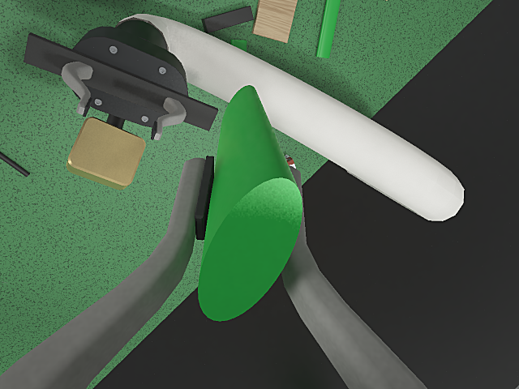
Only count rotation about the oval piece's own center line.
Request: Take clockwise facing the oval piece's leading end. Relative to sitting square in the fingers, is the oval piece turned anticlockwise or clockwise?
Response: Anticlockwise
